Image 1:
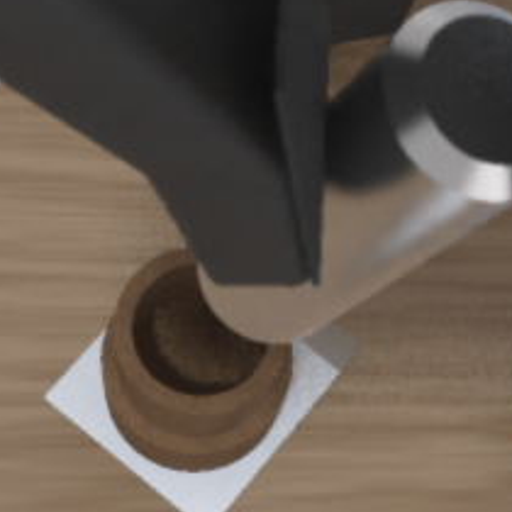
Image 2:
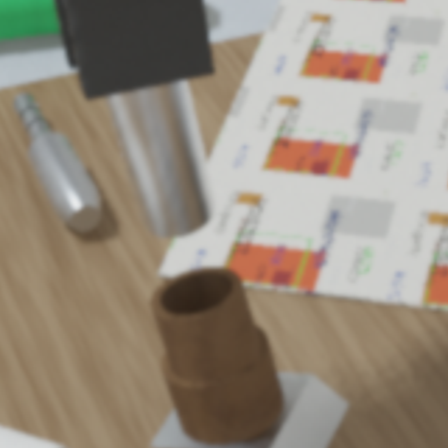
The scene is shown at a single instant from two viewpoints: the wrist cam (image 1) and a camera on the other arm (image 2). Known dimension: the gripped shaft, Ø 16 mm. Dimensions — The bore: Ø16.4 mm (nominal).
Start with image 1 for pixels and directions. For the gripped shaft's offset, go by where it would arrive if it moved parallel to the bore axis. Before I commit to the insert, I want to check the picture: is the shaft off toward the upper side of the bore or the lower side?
It's off toward the upper side in the picture.

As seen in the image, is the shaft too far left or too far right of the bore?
Too far right

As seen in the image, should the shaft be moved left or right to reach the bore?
Left

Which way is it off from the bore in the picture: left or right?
Right

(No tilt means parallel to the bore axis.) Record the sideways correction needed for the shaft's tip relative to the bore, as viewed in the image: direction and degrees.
Right, 14°
